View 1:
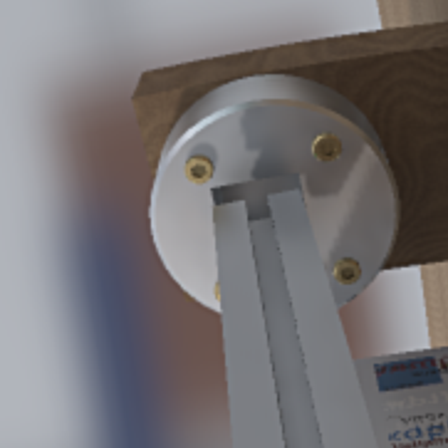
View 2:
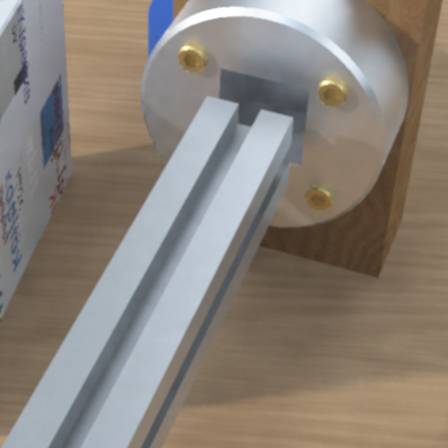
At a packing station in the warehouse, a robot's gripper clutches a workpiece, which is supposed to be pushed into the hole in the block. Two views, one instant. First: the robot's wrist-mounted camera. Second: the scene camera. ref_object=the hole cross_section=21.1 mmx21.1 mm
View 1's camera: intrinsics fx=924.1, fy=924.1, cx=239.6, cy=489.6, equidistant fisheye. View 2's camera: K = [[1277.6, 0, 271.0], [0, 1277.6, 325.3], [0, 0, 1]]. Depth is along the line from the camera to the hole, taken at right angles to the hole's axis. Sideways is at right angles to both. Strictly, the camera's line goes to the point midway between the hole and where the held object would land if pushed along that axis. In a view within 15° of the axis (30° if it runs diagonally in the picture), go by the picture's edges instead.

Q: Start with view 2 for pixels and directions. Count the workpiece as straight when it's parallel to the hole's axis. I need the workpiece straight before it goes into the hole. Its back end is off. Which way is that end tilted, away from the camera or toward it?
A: Away from the camera.
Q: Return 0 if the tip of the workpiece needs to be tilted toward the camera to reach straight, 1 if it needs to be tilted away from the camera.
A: 1
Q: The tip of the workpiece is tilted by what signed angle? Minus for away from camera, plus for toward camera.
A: +4°
